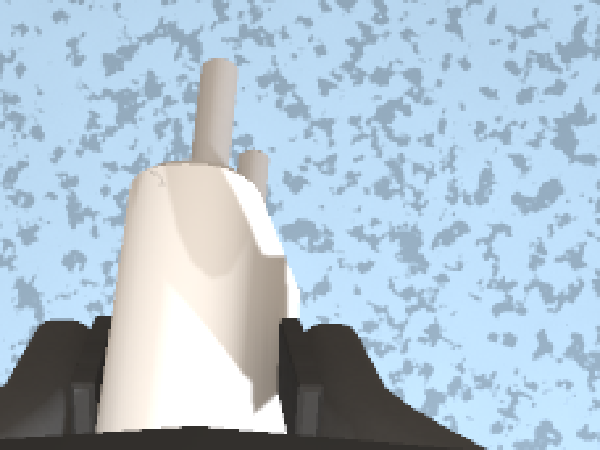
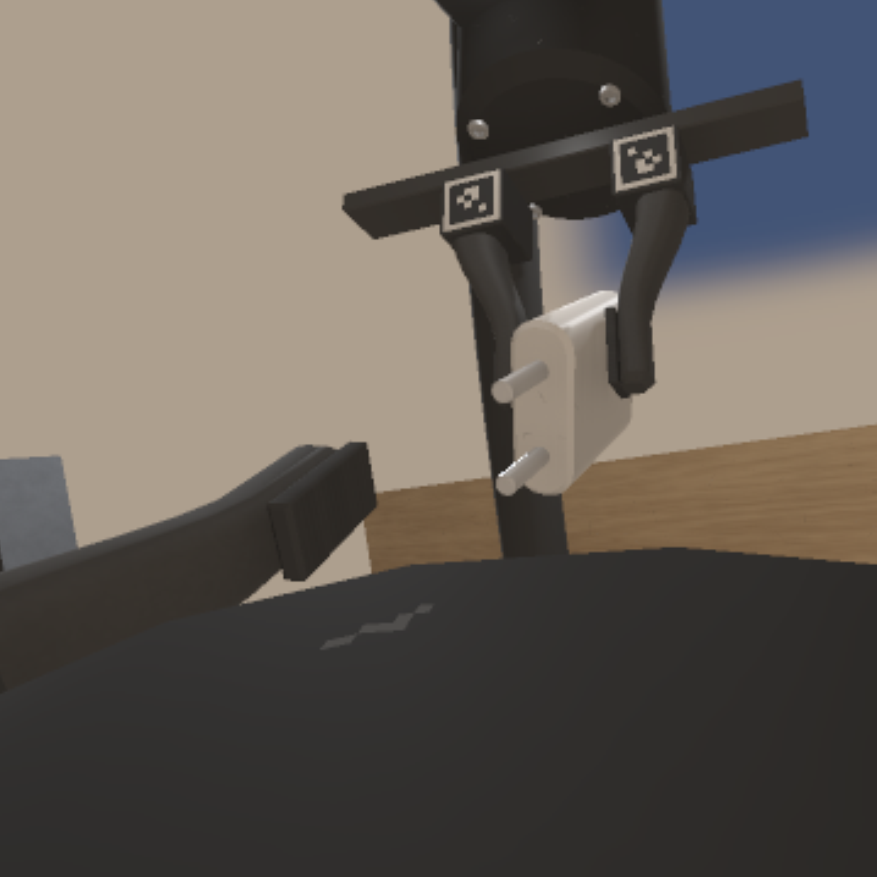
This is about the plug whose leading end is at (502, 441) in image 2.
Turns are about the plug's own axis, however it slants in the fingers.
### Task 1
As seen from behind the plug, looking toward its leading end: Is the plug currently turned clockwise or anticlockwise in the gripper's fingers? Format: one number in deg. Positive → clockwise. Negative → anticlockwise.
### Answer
-17
